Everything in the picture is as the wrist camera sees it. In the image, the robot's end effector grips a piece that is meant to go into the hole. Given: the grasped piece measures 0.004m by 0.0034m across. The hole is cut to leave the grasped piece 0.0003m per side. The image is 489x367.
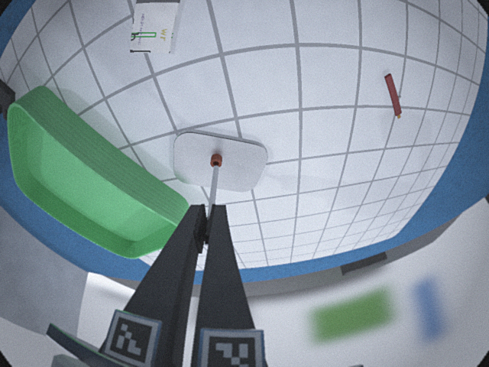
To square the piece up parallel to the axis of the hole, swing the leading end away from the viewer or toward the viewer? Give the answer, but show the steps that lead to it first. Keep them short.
If it were straight, the piece would be seen about 41° from end-on
It's seen about 47° from end-on
Its rear end leans 47 - 41 = 6° away from the viewer, so its leading end points toward the viewer
Final answer: Away
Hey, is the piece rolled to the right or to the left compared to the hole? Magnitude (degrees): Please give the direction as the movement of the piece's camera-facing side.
Can't tell exactly from this view: somewhere between 41° left and 9° right. A closer look or another angle would help.
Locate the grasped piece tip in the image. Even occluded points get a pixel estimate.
(216, 167)
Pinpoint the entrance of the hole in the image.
(216, 163)
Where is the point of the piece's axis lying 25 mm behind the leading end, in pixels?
(212, 199)
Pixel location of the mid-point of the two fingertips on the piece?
(210, 214)
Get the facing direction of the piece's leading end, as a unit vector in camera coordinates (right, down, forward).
[-0.01, -0.79, 0.62]
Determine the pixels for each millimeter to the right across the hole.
1.5
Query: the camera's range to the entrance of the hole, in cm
12.2 cm
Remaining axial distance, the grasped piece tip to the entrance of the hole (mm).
2.5 mm
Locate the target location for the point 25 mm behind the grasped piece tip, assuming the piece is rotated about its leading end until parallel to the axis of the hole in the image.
(213, 196)
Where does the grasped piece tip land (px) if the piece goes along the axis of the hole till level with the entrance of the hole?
(216, 164)
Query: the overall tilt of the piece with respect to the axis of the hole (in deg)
6°
